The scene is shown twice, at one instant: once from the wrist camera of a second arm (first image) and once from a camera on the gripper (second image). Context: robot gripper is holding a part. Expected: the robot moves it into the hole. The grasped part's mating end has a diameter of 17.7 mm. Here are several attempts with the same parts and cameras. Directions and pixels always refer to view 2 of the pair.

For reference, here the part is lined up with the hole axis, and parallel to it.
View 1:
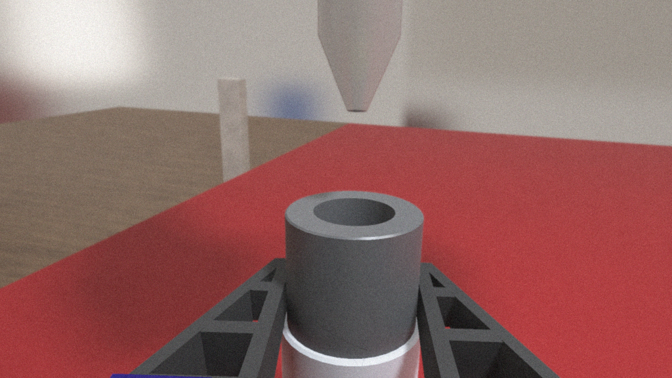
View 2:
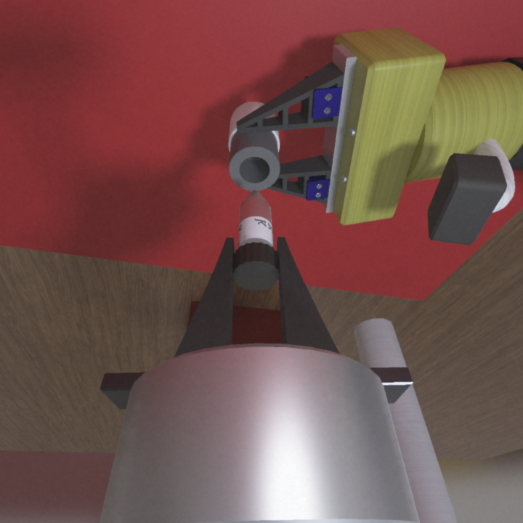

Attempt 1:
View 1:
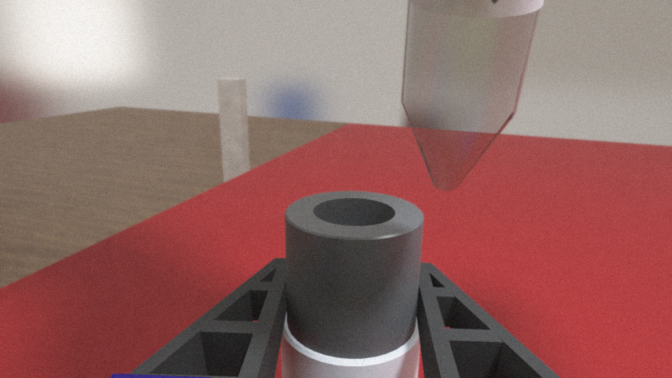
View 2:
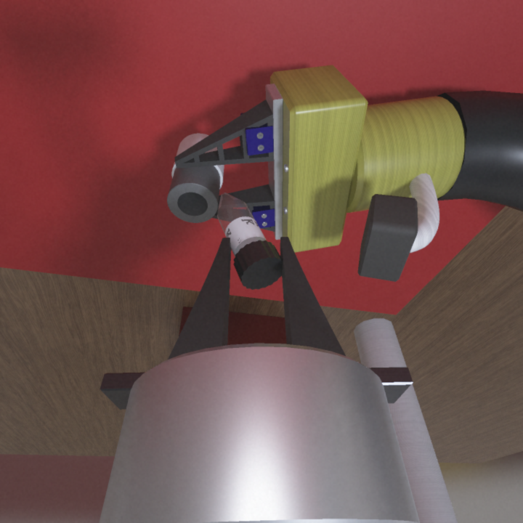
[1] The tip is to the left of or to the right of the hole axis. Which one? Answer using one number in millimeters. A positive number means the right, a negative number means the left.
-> 18.4
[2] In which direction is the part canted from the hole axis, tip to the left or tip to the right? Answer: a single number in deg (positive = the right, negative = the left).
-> -19
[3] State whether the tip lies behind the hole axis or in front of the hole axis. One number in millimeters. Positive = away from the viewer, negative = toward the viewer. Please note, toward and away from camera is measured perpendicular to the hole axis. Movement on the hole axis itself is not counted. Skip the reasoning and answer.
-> -21.8
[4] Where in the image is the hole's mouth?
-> x=192, y=204
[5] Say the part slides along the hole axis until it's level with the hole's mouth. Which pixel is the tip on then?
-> x=225, y=181
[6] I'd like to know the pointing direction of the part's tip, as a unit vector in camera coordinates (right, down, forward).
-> [-0.36, -0.70, 0.62]

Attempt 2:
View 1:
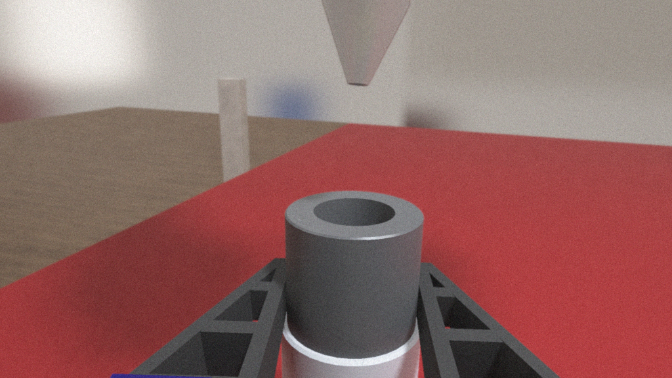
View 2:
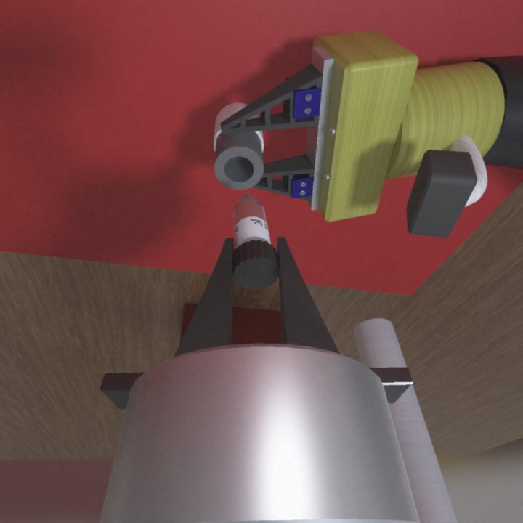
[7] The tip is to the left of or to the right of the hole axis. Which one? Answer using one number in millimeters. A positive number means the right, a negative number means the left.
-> 4.5
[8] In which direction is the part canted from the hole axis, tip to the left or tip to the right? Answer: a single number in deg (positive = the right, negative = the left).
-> -3
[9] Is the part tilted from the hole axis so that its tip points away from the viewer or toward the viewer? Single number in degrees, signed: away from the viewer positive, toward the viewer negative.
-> 4
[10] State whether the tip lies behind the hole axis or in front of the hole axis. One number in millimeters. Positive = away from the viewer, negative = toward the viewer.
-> -0.4
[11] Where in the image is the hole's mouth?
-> x=239, y=169
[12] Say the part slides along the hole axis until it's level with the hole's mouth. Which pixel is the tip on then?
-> x=245, y=169
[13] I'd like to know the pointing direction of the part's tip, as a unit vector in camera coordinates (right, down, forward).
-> [-0.10, -0.70, 0.71]
